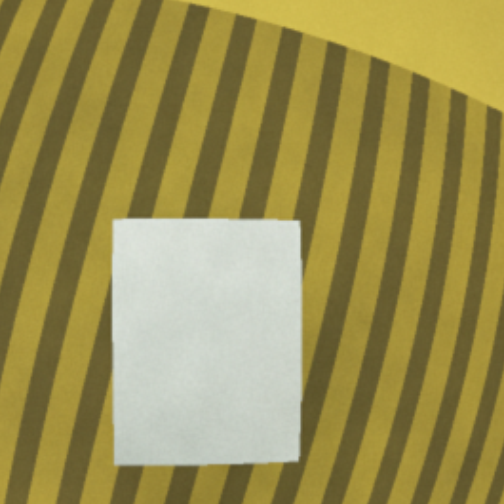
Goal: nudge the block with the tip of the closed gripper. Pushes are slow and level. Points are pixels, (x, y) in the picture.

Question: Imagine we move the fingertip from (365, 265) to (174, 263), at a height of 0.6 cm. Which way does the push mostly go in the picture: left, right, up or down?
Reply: left

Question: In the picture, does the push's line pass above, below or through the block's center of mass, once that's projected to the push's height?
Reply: Above it

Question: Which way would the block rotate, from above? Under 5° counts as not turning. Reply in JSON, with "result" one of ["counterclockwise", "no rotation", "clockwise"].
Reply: {"result": "counterclockwise"}
